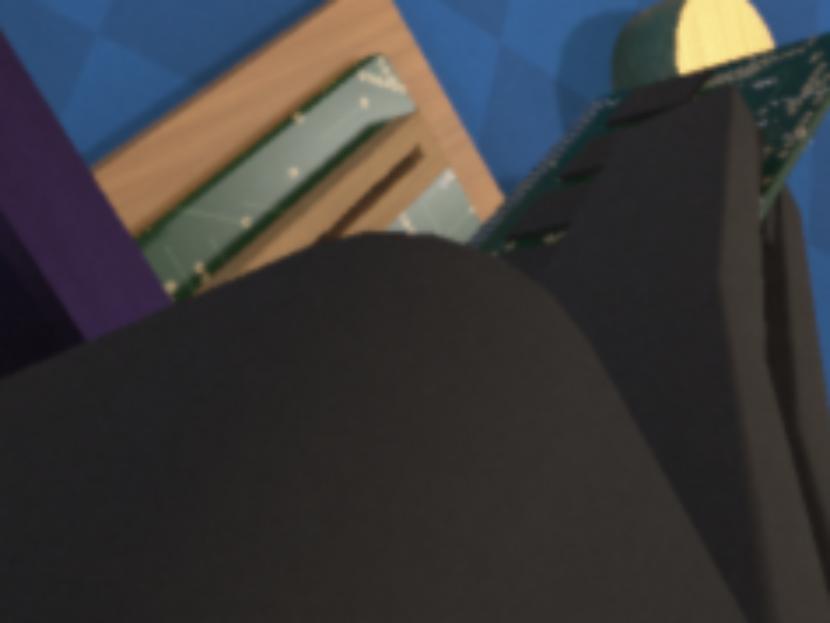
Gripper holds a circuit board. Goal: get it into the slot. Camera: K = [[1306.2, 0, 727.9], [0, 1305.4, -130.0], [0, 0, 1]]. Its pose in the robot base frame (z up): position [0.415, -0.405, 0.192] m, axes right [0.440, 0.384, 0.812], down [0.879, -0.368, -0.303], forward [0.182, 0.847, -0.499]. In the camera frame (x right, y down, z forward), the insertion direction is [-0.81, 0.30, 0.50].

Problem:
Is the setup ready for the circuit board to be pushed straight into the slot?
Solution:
Yes. It's lined up and straight, so guide it straight in.

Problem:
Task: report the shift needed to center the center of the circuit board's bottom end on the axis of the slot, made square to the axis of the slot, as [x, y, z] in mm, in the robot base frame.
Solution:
[-0.1, 0.0, 0.0]

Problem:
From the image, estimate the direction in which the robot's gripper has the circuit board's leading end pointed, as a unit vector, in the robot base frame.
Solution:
[0.00, 0.00, -1.00]
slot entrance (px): (282, 282)
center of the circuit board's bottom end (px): (475, 238)
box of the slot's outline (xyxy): [91, 147, 422, 465]
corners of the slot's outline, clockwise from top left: (91, 450), (416, 147), (422, 158), (100, 465)
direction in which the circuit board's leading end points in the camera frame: [-0.81, 0.30, 0.50]
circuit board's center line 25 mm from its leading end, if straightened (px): (615, 207)
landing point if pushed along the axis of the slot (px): (282, 282)
